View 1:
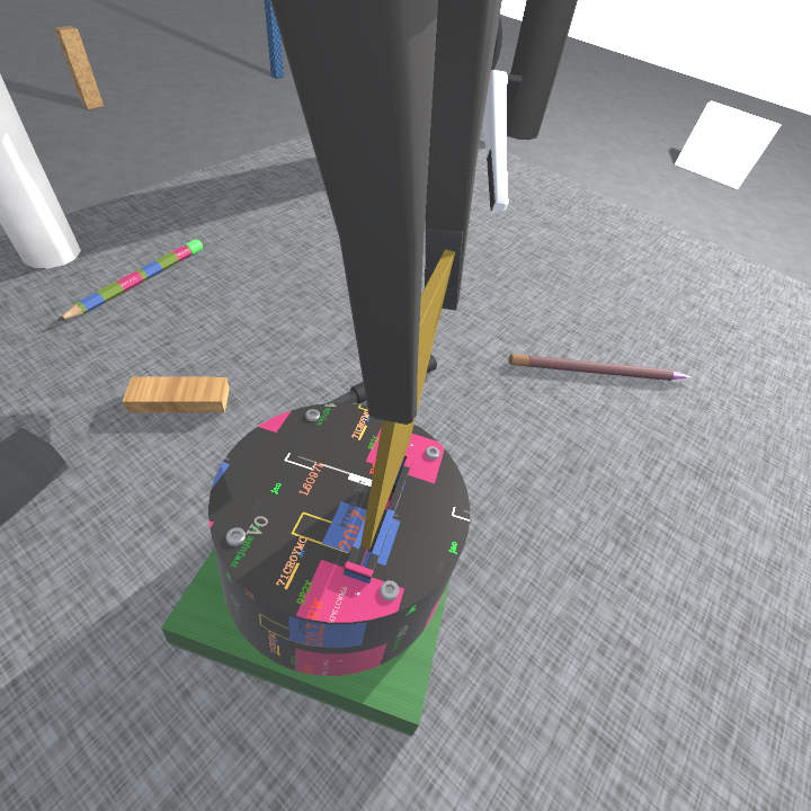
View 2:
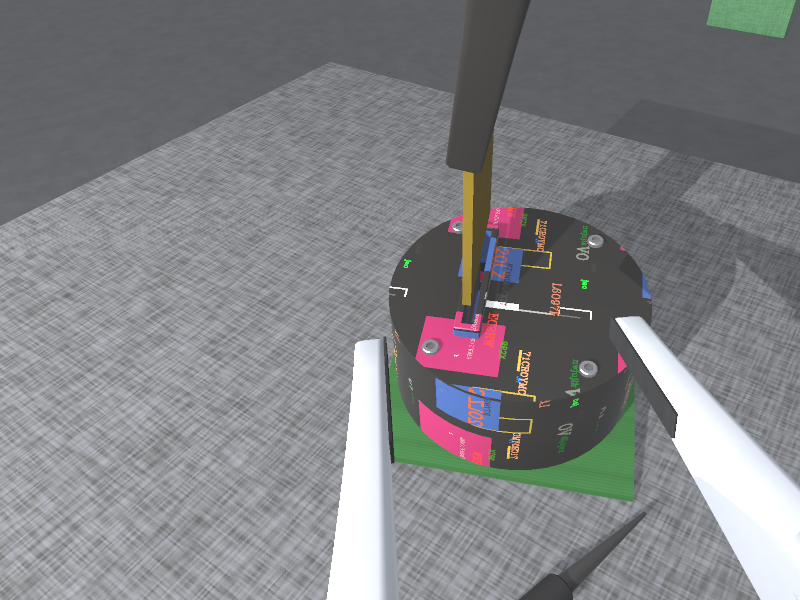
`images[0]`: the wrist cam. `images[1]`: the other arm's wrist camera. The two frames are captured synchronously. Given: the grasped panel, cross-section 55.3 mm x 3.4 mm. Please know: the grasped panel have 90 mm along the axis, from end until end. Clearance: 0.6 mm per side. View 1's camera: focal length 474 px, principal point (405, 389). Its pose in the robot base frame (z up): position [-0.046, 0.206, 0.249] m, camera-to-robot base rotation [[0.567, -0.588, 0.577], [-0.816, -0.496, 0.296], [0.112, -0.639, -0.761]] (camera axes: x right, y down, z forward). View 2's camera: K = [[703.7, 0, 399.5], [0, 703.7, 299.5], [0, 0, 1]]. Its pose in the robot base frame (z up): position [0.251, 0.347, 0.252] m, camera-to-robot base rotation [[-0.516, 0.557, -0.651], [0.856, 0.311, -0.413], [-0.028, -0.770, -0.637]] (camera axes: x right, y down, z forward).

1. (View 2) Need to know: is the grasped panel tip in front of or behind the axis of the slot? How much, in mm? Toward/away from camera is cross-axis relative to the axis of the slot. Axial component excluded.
0 mm
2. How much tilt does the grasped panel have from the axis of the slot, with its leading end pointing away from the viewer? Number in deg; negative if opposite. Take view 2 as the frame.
0
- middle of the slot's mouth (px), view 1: (383, 503)
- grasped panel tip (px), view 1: (387, 488)
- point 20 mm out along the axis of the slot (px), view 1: (389, 473)
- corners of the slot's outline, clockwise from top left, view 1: (396, 453), (406, 456), (366, 566), (353, 562)
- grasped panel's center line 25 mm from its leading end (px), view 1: (396, 446)
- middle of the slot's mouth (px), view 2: (477, 272)
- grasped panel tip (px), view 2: (477, 255)
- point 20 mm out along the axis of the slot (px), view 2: (478, 238)
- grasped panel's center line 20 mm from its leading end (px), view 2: (478, 219)
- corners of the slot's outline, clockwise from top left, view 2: (481, 227), (492, 228), (473, 324), (461, 322)
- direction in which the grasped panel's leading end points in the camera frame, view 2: [0.06, 0.66, 0.75]
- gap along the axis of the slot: 10 mm
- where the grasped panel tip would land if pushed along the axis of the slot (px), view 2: (476, 273)
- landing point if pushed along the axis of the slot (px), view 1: (384, 503)
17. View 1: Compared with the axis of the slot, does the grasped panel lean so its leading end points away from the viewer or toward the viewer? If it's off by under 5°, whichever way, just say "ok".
ok
